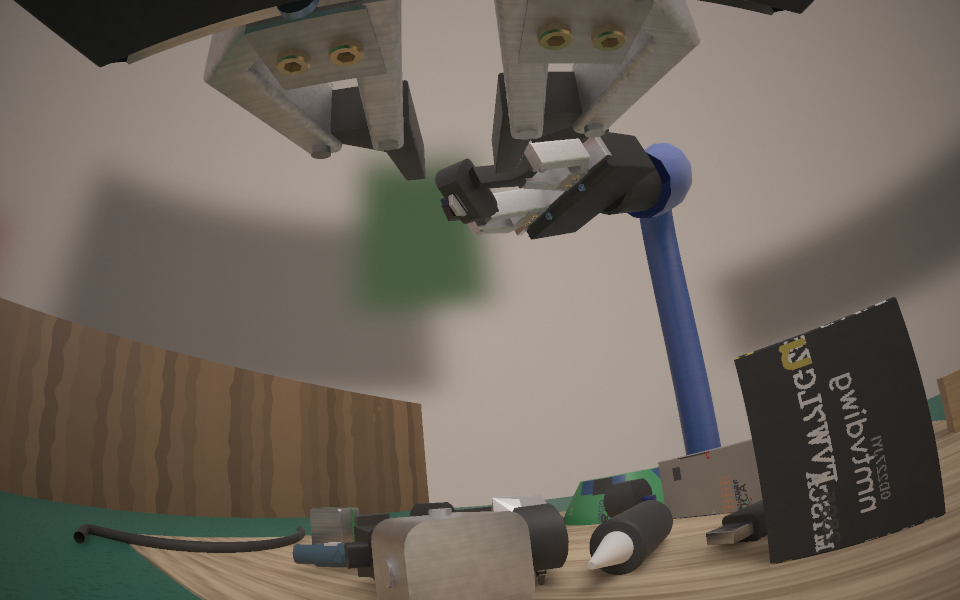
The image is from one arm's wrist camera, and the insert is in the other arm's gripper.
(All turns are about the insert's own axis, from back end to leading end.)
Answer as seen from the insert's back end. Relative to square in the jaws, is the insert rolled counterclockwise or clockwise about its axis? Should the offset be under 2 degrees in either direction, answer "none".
counterclockwise

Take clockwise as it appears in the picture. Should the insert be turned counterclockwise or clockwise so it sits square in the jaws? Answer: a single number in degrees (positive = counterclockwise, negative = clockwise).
24

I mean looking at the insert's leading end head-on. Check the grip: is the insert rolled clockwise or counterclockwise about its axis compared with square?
clockwise
